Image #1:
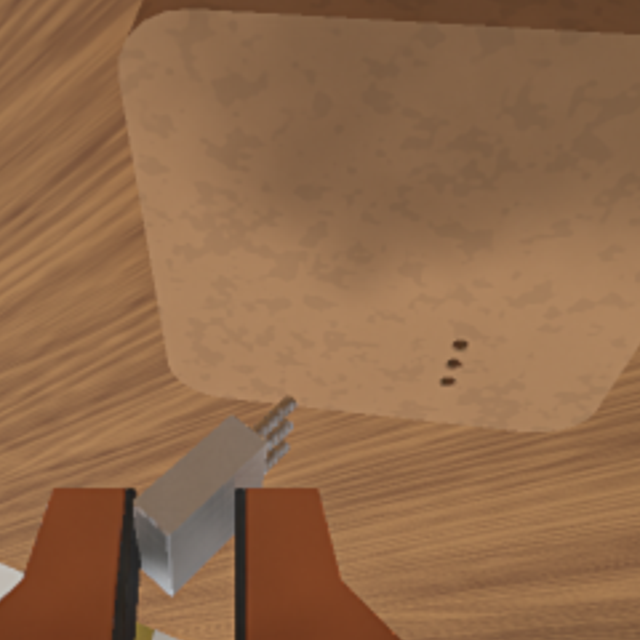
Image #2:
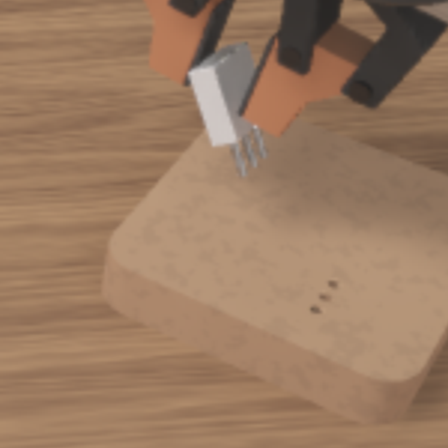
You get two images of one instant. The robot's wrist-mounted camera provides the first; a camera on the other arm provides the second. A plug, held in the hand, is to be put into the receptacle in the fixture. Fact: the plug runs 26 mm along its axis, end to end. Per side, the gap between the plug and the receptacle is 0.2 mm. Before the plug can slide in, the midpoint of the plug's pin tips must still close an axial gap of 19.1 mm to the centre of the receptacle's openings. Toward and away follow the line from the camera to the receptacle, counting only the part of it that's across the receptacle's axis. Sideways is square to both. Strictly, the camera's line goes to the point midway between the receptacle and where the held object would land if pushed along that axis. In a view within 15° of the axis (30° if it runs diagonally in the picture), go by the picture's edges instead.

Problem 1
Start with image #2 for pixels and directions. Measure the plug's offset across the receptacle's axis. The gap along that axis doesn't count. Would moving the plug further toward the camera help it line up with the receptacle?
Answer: Yes
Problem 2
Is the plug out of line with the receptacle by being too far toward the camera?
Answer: No
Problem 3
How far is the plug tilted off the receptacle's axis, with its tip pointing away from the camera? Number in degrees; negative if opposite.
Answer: -16
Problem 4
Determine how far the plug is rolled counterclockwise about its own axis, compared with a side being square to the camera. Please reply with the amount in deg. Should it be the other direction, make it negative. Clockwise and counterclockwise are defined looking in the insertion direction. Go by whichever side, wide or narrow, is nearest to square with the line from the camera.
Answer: -31
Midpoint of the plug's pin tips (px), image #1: (288, 423)
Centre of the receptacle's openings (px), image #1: (453, 364)
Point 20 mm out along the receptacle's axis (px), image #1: (456, 479)
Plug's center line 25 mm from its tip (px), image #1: (157, 547)
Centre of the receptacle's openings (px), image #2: (325, 296)
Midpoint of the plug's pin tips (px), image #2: (253, 166)
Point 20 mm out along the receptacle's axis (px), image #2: (347, 226)
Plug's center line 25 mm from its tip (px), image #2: (219, 60)
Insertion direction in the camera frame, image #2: [-0.02, 0.75, 0.66]
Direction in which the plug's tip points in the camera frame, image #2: [0.37, 0.90, 0.24]
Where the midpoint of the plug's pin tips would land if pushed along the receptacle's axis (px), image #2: (237, 231)
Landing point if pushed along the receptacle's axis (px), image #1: (301, 315)
